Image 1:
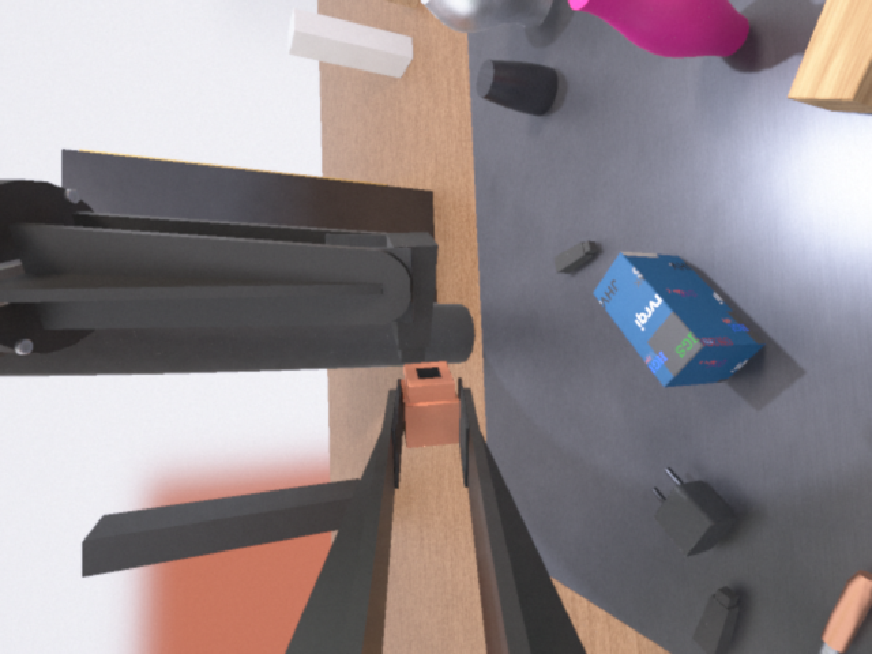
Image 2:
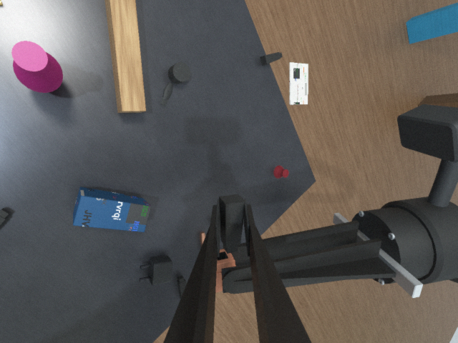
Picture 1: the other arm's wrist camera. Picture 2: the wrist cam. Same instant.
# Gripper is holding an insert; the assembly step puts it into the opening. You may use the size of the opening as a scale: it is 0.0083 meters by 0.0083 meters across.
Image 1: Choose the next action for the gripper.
Swing the insert's tail end 3° away from the camera, pivoting on its tip. Turn it 4° clockwise, as seen from its tail end. Shift the insert 5.8 mm right and 5.3 mm away from the camera. Then slide it straight in.
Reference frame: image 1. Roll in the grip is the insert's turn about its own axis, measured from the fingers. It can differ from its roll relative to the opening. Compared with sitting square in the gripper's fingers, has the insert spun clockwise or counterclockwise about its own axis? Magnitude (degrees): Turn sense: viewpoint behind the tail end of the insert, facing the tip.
counterclockwise, 22°
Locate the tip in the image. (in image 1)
(410, 356)
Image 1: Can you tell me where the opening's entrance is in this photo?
(428, 372)
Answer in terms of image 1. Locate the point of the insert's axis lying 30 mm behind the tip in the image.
(411, 269)
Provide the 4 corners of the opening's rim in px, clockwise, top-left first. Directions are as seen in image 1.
(415, 368), (438, 366), (442, 377), (418, 379)
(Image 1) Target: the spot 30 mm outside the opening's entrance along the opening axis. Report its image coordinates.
(427, 291)
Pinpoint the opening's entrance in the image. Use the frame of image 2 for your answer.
(221, 255)
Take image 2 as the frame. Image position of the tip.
(230, 249)
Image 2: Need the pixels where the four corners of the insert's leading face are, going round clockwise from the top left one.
(222, 247), (232, 245), (237, 251), (227, 253)
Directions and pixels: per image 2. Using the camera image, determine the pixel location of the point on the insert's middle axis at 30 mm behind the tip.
(231, 211)
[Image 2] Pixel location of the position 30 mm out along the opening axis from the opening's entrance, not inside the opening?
(220, 220)
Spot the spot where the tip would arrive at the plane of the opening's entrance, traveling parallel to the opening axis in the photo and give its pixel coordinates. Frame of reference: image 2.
(230, 260)
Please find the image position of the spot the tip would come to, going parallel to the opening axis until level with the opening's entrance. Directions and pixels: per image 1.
(411, 380)
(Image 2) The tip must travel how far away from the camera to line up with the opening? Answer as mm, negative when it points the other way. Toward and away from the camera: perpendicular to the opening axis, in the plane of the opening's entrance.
4.8
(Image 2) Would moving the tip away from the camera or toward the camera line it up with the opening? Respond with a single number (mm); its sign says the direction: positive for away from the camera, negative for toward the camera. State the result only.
4.8
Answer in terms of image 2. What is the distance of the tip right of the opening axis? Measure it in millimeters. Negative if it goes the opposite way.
6.2
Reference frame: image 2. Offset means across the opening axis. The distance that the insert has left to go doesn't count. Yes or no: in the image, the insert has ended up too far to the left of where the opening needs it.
No
